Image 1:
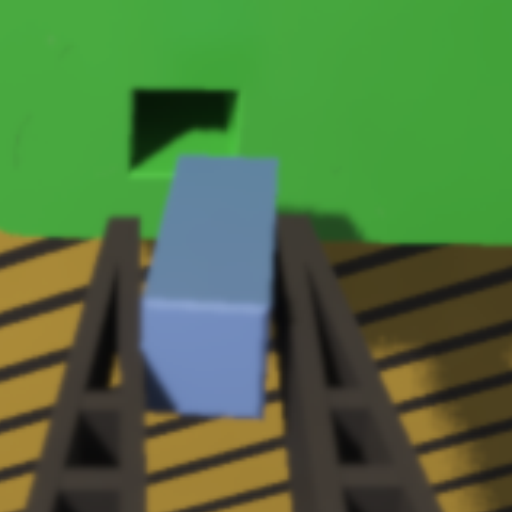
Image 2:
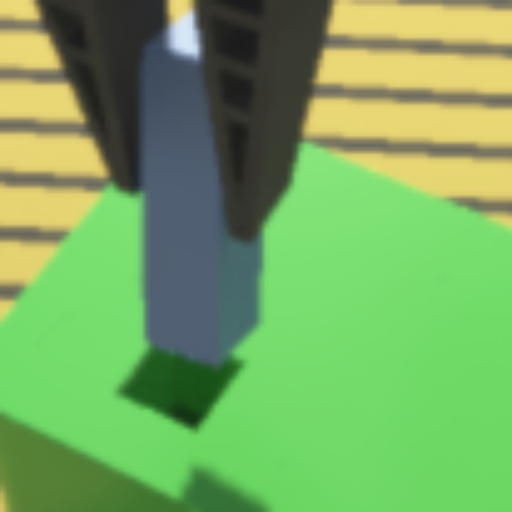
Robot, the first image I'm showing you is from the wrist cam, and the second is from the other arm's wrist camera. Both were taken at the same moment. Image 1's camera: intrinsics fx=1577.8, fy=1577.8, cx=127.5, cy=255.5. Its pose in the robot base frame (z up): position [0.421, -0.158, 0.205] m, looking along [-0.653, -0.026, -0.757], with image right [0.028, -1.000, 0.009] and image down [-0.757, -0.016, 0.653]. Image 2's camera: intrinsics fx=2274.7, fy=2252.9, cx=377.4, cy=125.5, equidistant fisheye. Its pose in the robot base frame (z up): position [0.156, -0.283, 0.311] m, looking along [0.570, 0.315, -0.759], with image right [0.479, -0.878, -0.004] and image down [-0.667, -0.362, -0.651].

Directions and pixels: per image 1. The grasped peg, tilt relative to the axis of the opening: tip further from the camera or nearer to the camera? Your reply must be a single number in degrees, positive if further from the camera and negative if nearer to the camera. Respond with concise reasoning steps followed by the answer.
If it were straight, the grasped peg would be seen about 39° from end-on
It's seen about 19° from end-on
Its rear end leans 39 - 19 = 20° nearer to the camera, so its tip points further from the camera
Final answer: 20
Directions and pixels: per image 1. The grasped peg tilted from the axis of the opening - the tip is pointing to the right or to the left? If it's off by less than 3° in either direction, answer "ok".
Right
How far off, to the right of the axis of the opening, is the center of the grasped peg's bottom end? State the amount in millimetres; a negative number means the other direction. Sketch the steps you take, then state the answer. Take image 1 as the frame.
Tip at (226, 202), opening at (184, 134)
Gap along the axis ≈ 13.7 mm
Pushed straight in, it lands at (220, 134)
Its miss has a component of 36.0 px to the right
Scale that way ≈ 7.87 px/mm
Offset = 36.0 / 7.87 = 4.6 mm
Final answer: 4.6
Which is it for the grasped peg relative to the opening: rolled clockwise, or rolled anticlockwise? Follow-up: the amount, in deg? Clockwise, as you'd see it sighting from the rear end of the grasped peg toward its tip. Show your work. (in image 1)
Across its tip, its midline runs from (182, 200) to (270, 204)
Matched to the opening, that would run from (183, 198) to (270, 205)
So it's rolled about 2° anticlockwise
Final answer: Anticlockwise, 2°
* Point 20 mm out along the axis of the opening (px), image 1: (190, 235)
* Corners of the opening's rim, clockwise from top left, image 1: (134, 91), (239, 92), (232, 176), (131, 174)
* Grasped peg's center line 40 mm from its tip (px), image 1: (207, 335)
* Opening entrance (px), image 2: (180, 378)
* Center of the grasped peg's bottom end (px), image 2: (202, 336)
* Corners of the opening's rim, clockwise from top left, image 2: (166, 328), (243, 364), (196, 430), (117, 393)
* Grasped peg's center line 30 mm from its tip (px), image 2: (204, 147)
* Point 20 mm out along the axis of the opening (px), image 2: (170, 296)
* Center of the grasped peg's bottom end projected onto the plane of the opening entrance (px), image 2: (208, 391)
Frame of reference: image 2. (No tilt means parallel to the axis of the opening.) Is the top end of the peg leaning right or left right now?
Right
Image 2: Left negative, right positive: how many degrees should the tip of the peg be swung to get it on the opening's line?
6°
